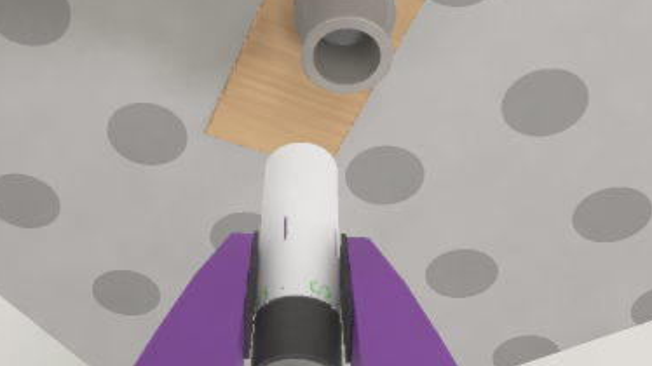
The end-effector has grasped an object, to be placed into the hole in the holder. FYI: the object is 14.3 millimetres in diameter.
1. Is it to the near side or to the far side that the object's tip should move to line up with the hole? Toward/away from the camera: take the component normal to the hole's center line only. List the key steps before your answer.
Leading end at (301, 169), hole at (346, 57)
Gap along the axis ≈ 37.8 mm
Pushed straight in, it lands at (303, 62)
Its miss has a component of 4.8 px to the far side
Scale that way ≈ 3.56 px/mm
Offset = 4.8 / 3.56 = 1.3 mm
=> near side
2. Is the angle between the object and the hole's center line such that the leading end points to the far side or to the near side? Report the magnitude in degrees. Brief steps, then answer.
If it were straight, the object would be seen about 41° from end-on
It's seen about 41° from end-on
Its back end leans 41 - 41 = 0°
=> 0 degrees
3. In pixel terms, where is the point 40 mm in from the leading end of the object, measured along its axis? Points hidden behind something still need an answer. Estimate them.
(297, 331)
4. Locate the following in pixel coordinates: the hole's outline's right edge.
(380, 56)
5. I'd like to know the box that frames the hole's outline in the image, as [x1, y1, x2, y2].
[312, 28, 380, 84]
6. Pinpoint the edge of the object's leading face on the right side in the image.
(337, 168)
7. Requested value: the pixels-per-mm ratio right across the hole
4.3
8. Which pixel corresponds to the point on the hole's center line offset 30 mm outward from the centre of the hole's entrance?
(350, 138)
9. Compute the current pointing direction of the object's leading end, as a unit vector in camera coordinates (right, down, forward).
[0.04, -0.61, 0.79]
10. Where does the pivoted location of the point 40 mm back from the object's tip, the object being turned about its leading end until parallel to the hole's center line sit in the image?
(297, 331)
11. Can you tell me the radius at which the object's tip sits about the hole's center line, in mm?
10.2 mm
